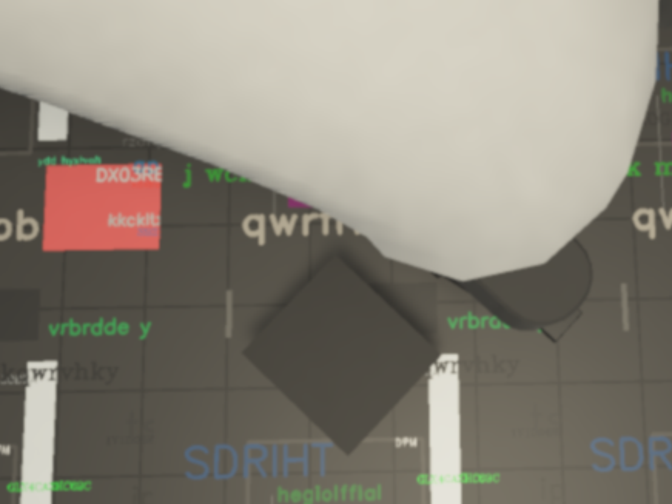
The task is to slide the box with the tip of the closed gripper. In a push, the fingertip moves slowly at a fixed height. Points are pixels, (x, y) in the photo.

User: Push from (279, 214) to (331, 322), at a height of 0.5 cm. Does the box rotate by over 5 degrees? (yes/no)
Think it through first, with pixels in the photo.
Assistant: In the photo, it goes mostly down.
The center of mass is at (346, 354).
The push's line passes through the center of mass.
Pushing down, through the center of mass, slides it with almost no turn.
Answer: no
